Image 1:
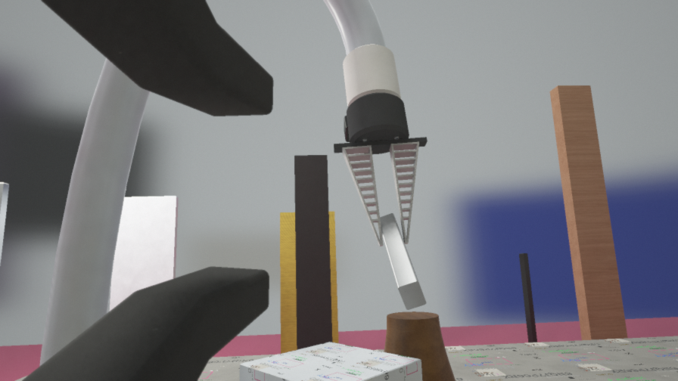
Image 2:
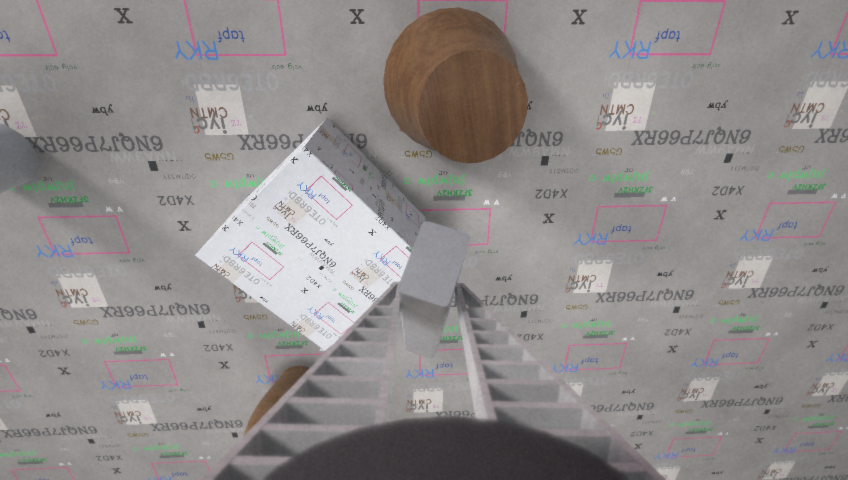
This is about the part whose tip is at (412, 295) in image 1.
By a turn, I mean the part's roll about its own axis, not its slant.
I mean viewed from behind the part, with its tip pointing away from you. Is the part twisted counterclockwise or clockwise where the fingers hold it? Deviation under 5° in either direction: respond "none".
clockwise
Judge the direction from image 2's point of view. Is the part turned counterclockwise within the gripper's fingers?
no
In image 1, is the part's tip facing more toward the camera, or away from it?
toward
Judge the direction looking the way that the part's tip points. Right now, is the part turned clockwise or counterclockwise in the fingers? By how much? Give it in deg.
18° clockwise
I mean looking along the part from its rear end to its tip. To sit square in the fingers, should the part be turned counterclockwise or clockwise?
counterclockwise
